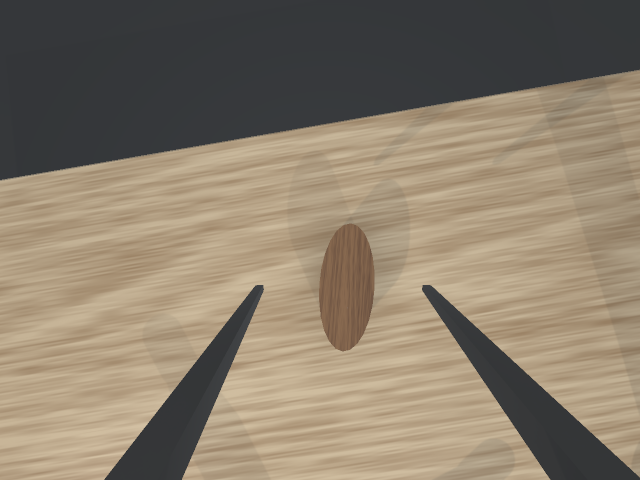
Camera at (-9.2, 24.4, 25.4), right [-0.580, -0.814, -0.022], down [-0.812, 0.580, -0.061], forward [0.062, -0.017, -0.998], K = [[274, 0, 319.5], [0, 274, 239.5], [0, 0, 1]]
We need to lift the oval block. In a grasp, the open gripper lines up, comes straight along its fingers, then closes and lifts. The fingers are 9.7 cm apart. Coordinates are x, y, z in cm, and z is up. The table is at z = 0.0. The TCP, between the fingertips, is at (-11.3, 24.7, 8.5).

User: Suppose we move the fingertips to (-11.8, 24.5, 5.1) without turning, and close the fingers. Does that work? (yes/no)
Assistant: no

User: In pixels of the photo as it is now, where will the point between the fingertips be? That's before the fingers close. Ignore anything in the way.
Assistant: (345, 286)

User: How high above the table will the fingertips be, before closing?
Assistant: 5.1 cm

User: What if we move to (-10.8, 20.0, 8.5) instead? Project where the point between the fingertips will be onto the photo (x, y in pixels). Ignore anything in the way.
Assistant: (398, 234)

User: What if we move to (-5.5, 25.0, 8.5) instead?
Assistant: (283, 213)

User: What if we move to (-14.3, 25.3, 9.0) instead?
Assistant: (363, 336)

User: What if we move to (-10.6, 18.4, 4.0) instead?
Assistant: (398, 225)

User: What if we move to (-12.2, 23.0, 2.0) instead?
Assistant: (360, 275)

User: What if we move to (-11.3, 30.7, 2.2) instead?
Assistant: (279, 320)

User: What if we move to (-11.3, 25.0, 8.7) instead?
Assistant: (338, 290)

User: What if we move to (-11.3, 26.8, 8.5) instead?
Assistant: (313, 307)
